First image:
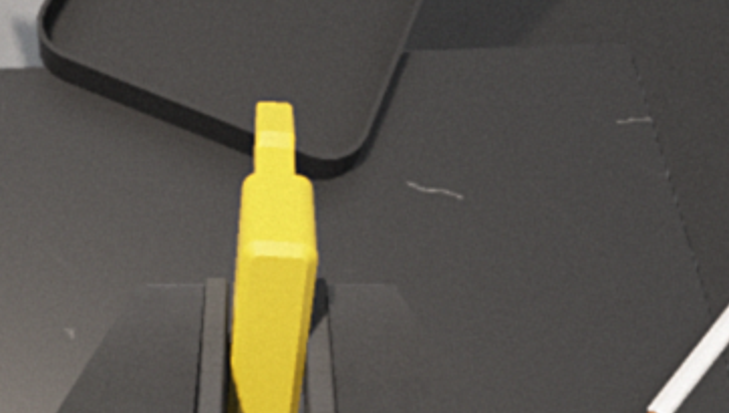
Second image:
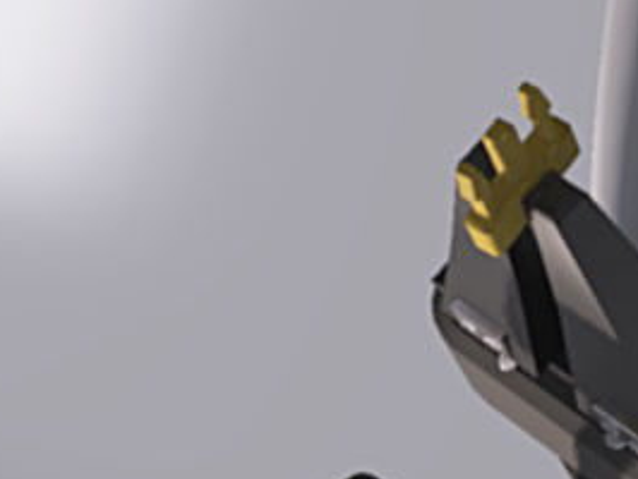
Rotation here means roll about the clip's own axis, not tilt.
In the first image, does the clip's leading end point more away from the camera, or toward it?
Away
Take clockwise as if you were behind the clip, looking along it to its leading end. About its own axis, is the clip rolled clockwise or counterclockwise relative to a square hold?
Clockwise
